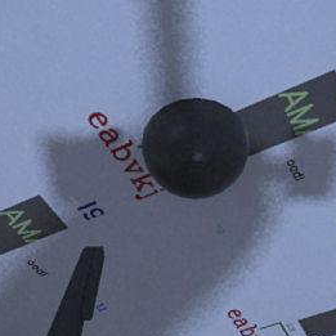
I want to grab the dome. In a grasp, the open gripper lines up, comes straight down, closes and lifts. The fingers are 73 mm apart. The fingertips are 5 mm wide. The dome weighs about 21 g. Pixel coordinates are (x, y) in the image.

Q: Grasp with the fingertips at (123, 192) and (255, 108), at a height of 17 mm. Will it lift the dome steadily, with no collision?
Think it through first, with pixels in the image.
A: Way in: clear.
The fingers overlap it by 8 mm from their tips.
They meet a corner or a slope.
That's too steep for friction to hold.
Answer: No
